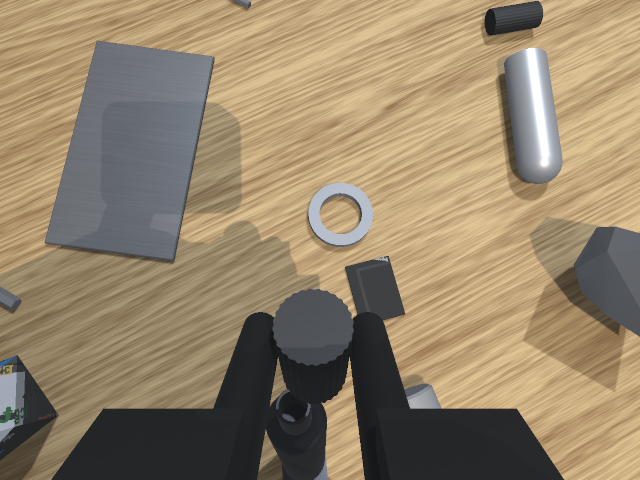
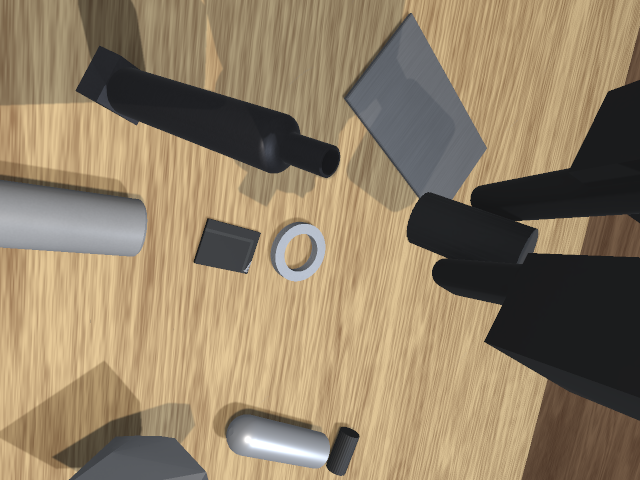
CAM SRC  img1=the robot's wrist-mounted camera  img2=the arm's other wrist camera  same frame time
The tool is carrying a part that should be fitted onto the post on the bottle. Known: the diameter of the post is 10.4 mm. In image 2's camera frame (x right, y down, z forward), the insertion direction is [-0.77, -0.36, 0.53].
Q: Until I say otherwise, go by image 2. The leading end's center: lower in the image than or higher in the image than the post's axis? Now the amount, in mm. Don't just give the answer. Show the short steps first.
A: Leading end at (420, 217), post at (330, 162)
Gap along the axis ≈ 35.3 mm
Pushed straight on, it lands at (319, 179)
Its miss has a component of 20.3 px toward the bottom of the picture
Scale that way ≈ 3.27 px/mm
Offset = 20.3 / 3.27 = 6.2 mm
Answer: 6.2 mm lower

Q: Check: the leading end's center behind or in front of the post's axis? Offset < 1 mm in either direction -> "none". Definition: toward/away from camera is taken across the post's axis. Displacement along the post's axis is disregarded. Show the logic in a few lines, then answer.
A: Image 2: leading end at (420, 217), post at (330, 162)
Image 1: leading end at (314, 371), post at (293, 406)
Let g be the gap along the axis, d the offset away from image 2's camera, and s the offset downward in image 2
s ≈ 6.2 mm
In image 2 it looks 27.9 mm out along the axis: 0.83 g + 0.56 d - 0.01 s = 27.9
In image 1 it looks 6.2 mm out along the axis: 0.22 g + 0.97 d + 0.06 s = 6.2
Solving: g = 35.0 mm, d = -1.9 mm
Answer: In front
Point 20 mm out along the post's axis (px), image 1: (289, 388)
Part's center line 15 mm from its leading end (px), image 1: (313, 350)
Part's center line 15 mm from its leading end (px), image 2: (472, 237)
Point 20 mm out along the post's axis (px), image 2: (384, 180)
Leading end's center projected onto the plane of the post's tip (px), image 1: (315, 406)
